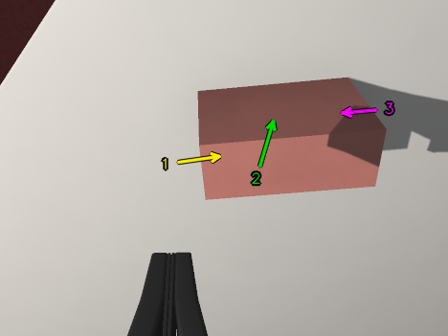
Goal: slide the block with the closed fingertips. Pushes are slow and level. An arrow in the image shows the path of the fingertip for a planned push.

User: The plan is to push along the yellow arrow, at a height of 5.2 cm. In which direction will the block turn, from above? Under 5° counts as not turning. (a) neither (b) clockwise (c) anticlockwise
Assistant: a
